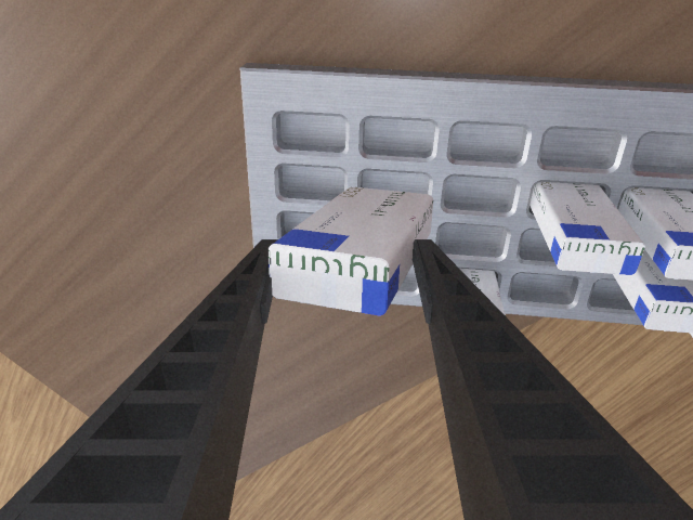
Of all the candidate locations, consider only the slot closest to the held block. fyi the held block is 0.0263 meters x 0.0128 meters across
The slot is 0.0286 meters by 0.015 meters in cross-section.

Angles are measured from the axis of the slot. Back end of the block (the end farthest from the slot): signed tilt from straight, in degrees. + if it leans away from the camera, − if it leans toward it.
-8°
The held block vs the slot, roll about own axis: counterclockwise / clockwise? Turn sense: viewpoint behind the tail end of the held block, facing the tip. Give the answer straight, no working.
counterclockwise
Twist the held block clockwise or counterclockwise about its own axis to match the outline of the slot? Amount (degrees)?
clockwise, 2°
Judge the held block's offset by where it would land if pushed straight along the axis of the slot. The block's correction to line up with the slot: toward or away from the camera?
Toward
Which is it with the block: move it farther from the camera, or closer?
Move it closer to the camera, 1.5 mm.
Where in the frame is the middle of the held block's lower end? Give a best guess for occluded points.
(388, 211)
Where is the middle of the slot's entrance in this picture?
(398, 139)
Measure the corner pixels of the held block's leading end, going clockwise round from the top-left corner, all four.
(346, 185), (434, 194), (430, 236), (345, 226)
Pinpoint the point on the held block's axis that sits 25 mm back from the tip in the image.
(364, 237)
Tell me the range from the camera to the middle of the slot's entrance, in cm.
21.8 cm
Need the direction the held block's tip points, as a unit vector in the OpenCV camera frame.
[0.31, -0.35, 0.88]
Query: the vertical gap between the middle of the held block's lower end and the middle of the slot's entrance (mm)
63.9 mm
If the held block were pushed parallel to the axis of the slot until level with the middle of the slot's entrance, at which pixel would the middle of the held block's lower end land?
(395, 142)
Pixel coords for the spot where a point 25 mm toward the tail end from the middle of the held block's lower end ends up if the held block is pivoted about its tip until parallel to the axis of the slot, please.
(384, 252)
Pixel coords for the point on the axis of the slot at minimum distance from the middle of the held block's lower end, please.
(392, 206)
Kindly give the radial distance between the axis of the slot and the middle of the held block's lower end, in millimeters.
1.8 mm
